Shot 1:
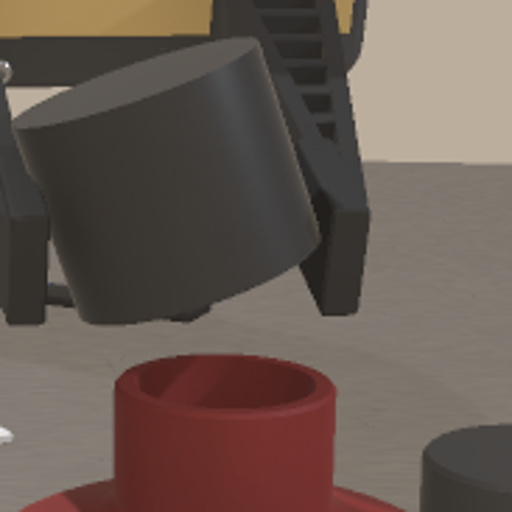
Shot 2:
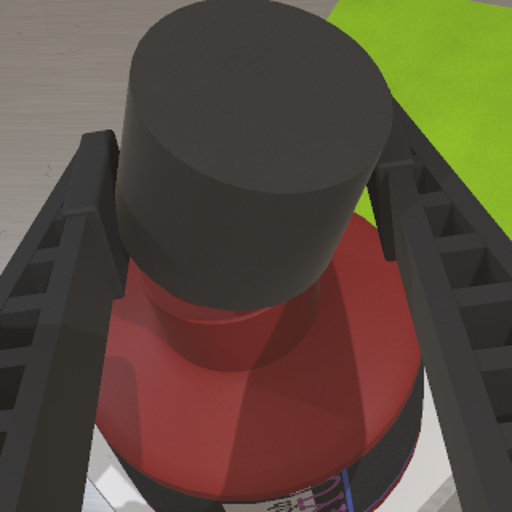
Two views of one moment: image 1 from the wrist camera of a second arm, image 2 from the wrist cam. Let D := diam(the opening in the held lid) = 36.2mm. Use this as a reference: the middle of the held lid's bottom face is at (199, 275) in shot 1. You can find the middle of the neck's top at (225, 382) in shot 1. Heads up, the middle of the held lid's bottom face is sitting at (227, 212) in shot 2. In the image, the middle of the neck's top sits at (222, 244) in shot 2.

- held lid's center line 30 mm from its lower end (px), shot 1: (138, 94)
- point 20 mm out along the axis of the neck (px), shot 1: (228, 256)
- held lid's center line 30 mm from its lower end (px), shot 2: (260, 95)
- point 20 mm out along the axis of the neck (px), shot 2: (202, 178)
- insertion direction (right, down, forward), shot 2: [0.17, 0.65, 0.74]
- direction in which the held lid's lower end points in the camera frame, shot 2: [-0.17, 0.62, 0.76]
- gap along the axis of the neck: 16 mm
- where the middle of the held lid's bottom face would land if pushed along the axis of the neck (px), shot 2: (240, 263)
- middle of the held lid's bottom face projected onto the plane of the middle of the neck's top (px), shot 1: (197, 373)
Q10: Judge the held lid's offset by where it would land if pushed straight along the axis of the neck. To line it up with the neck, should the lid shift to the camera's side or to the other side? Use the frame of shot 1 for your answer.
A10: the camera's side
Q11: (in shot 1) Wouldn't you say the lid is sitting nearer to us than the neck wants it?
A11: No
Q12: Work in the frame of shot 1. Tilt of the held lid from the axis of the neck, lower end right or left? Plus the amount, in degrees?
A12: right, 19 degrees
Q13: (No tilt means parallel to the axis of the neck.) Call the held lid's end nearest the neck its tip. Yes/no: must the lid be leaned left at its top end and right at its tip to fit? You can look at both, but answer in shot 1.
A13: no
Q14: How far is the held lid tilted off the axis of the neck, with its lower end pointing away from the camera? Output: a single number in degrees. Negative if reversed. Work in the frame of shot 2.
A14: 6
